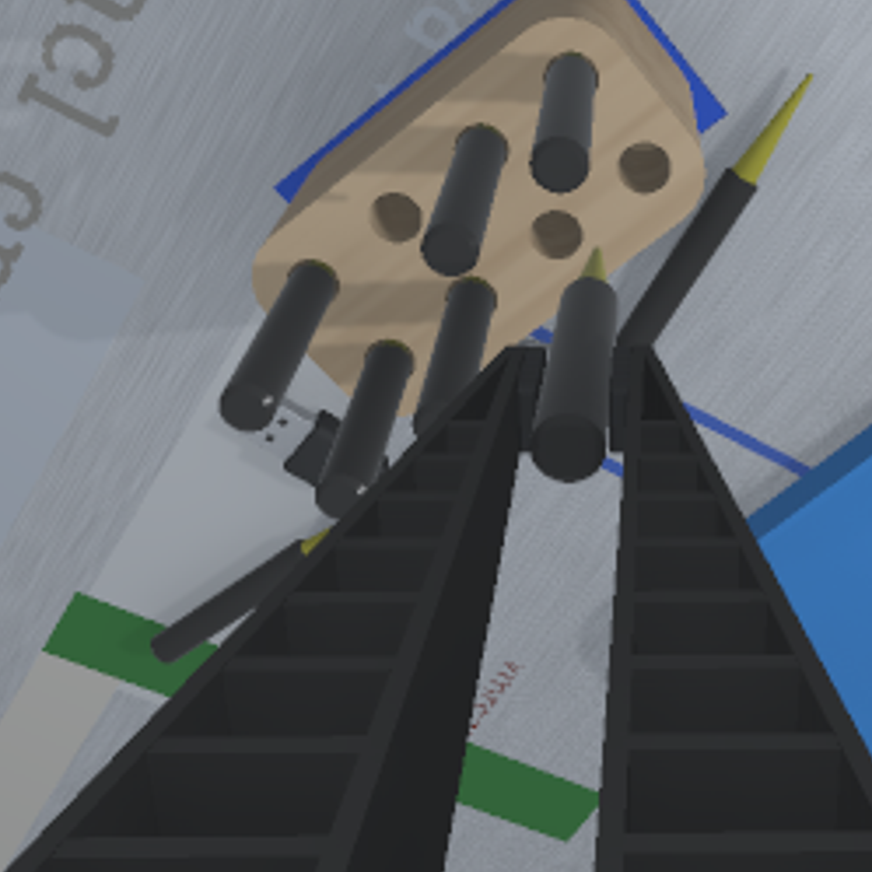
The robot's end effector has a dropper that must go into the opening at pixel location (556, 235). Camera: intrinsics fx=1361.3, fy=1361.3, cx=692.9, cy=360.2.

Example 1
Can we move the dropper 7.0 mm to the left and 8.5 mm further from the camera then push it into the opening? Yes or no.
No. Swing the dropper's tail end 4° further from the camera, pivoting on its leading end. Then make that move, and guide it straight in.
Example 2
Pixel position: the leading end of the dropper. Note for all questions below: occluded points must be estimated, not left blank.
(597, 250)
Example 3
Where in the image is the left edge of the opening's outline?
(529, 232)
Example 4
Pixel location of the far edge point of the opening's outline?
(554, 259)
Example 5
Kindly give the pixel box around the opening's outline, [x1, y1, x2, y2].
[529, 210, 582, 259]
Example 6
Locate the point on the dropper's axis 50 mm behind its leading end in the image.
(580, 367)
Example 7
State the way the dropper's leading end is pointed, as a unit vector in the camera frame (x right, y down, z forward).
[-0.02, -0.36, 0.93]
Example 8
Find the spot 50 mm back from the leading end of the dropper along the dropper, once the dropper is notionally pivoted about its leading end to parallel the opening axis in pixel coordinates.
(591, 394)
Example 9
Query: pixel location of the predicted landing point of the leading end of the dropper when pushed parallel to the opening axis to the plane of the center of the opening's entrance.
(599, 193)
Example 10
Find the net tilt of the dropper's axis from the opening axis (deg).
4°
